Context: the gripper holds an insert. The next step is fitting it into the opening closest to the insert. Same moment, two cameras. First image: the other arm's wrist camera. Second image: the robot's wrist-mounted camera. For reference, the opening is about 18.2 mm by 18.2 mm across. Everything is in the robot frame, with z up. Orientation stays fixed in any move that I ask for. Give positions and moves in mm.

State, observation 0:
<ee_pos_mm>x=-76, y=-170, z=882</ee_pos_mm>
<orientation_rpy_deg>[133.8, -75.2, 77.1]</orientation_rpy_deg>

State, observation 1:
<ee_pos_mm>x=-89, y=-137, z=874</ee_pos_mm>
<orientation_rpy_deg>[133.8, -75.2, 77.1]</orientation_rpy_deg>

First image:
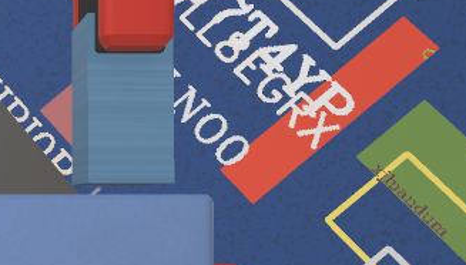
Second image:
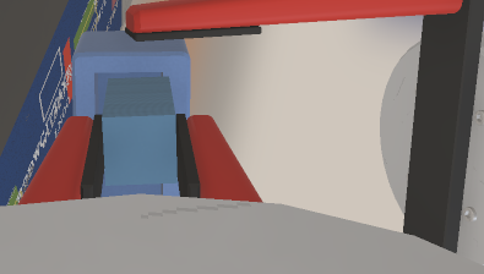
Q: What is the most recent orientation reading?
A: [133.8, -75.2, 77.1]
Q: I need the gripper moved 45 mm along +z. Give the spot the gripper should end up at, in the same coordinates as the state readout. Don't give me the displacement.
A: x=-89, y=-137, z=919
